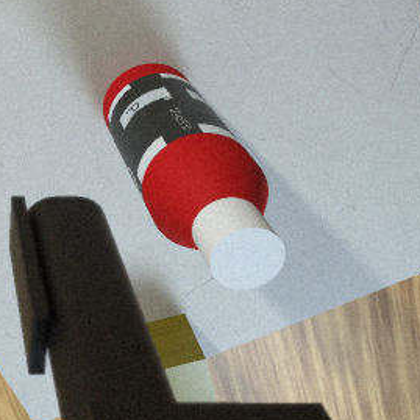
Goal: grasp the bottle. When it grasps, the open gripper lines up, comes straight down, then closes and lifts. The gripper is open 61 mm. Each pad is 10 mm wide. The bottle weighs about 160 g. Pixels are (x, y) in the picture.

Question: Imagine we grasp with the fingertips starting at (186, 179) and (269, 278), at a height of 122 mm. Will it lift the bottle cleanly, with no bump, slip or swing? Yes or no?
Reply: Yes
